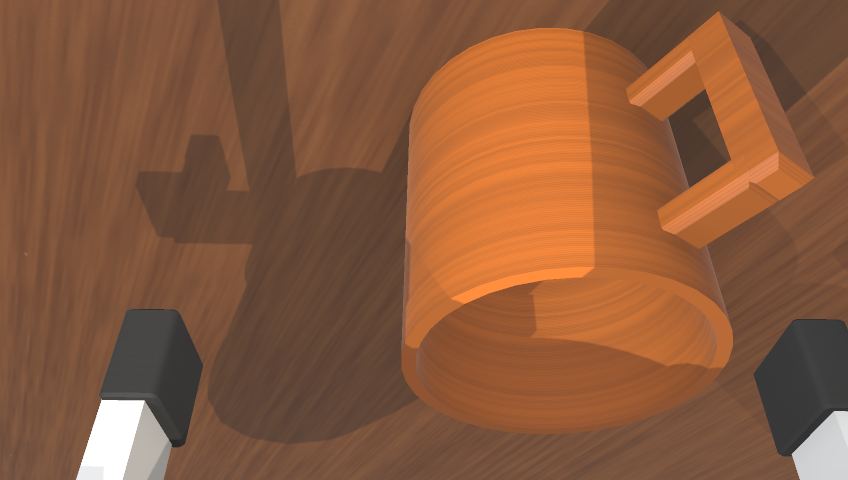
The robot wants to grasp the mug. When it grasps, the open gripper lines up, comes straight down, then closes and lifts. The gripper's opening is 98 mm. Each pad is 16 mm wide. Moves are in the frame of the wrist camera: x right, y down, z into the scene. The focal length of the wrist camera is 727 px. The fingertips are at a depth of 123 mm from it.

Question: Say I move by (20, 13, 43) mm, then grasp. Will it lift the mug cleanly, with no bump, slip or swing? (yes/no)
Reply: no

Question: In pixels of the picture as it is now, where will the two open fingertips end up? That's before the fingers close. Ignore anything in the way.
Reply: (340, 367) and (766, 374)

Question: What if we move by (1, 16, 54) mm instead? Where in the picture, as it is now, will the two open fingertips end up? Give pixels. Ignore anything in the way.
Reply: (265, 376) and (667, 382)

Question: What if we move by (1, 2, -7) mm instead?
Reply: (182, 355) and (793, 364)
